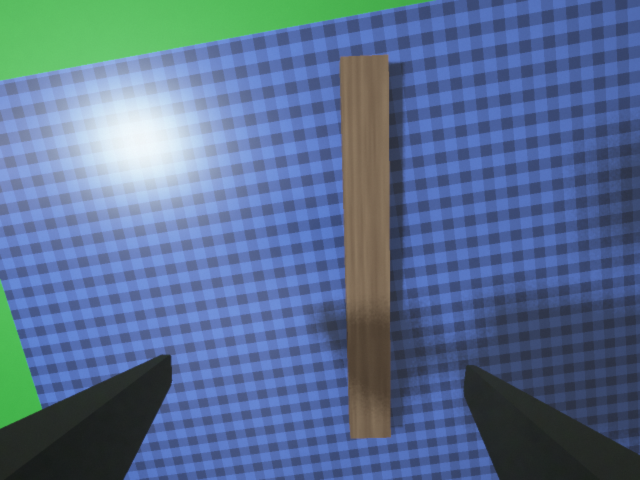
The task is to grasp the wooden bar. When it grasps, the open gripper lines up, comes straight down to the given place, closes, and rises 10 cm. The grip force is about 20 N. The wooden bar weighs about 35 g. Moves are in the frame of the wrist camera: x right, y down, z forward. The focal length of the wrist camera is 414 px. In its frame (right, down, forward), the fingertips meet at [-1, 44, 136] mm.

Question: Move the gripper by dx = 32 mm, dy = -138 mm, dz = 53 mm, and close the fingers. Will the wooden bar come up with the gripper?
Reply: No.

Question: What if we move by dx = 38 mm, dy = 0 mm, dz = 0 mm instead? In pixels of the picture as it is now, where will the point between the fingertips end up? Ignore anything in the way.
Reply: [432, 373]

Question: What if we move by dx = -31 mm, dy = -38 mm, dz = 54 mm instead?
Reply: [250, 251]

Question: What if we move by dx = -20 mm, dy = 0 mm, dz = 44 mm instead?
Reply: [272, 341]

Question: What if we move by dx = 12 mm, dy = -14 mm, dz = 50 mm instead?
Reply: [344, 306]

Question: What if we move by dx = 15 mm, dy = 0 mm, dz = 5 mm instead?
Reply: [360, 369]

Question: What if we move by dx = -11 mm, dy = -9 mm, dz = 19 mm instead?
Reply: [288, 332]

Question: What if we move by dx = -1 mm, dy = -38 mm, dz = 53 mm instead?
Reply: [316, 252]
